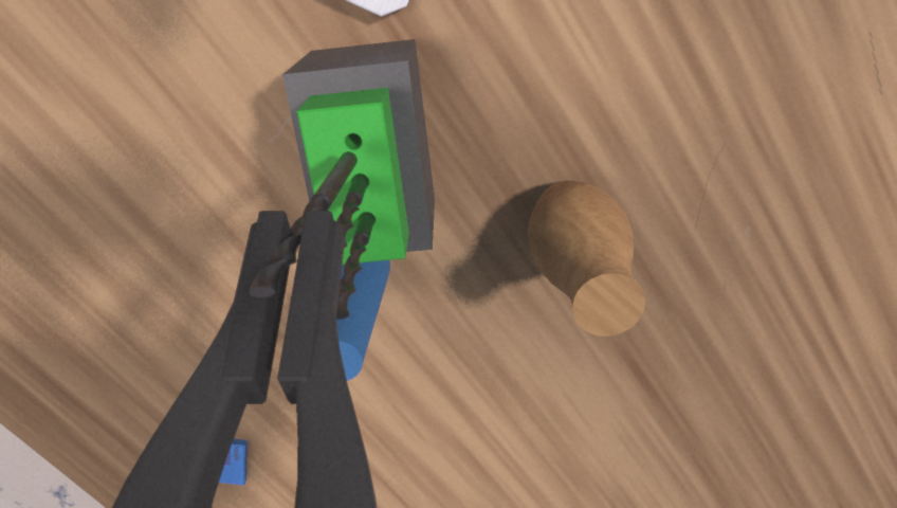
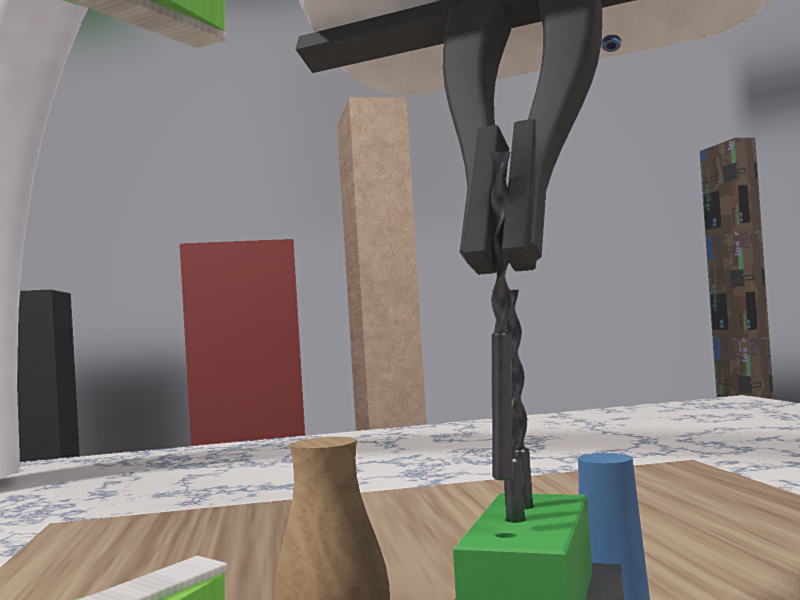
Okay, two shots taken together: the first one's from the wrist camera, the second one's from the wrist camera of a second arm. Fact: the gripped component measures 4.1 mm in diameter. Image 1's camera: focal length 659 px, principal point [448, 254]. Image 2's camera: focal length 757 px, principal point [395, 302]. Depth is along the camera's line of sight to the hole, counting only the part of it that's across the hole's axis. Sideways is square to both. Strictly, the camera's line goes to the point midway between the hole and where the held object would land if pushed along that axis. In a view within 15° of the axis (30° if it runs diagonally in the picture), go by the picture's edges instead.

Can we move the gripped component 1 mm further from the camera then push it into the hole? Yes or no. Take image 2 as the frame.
No. That move goes the wrong way. Tilt the gripped component's back end 3° to the left, pivoting on its leading end. Shift the gripped component 1 mm nearer to the camera. Then push it straight in.

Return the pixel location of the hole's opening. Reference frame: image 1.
[353, 141]

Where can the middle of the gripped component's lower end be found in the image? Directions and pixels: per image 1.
[349, 159]

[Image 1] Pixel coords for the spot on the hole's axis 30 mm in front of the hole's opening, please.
[335, 180]

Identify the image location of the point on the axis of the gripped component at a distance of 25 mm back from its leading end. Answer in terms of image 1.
[325, 195]

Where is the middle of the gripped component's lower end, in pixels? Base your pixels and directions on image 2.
[502, 478]

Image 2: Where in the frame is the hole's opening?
[505, 534]

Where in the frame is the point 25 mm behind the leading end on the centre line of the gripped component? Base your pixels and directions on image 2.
[501, 357]

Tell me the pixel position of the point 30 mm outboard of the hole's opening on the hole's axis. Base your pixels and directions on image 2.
[496, 387]

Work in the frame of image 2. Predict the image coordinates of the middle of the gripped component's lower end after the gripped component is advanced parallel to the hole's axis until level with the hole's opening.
[505, 532]

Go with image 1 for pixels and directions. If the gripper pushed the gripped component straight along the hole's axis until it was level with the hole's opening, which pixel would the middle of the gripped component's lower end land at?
[355, 146]
